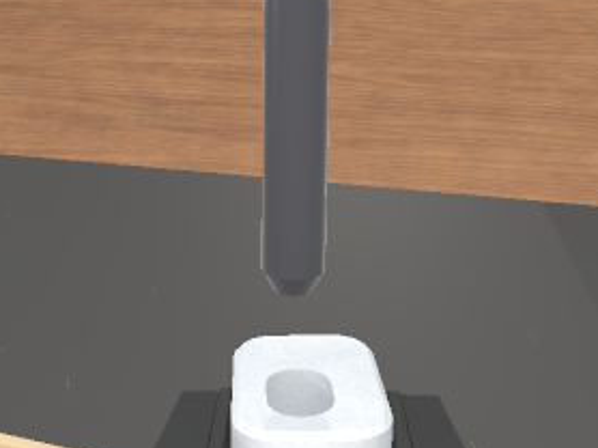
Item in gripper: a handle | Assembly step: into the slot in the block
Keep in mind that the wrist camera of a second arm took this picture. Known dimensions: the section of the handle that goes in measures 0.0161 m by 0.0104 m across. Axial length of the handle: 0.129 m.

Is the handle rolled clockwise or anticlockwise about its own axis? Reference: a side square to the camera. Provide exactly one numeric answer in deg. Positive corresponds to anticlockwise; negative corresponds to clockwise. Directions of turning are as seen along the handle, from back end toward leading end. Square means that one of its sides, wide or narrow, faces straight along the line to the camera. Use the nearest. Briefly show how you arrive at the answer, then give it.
Across its leading end, its midline runs from (274, 284) to (311, 285)
Square to the camera, that would run from (274, 284) to (311, 285)
So it's rolled about 0°
Answer: 0

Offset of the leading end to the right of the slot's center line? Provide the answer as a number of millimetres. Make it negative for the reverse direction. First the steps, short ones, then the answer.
Leading end at (292, 285), slot at (299, 391)
Gap along the axis ≈ 18.7 mm
Pushed straight in, it lands at (292, 388)
Its miss has a component of 6.6 px to the left
Scale that way ≈ 5.81 px/mm
Offset = 6.6 / 5.81 = 1.1 mm
Answer: -1.1

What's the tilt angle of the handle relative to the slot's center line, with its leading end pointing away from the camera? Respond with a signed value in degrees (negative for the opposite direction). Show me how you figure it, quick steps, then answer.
If it were straight, the handle would be seen about 69° from end-on
It's seen about 69° from end-on
Its back end leans 69 - 69 = 0°
Answer: 0

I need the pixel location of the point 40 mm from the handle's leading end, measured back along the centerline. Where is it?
(296, 47)

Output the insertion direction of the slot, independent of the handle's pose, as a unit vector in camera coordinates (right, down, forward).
[0.01, 0.98, 0.20]

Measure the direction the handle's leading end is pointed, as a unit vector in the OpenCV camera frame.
[-0.01, 0.98, 0.20]

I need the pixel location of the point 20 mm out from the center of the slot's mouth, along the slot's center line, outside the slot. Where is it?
(299, 280)
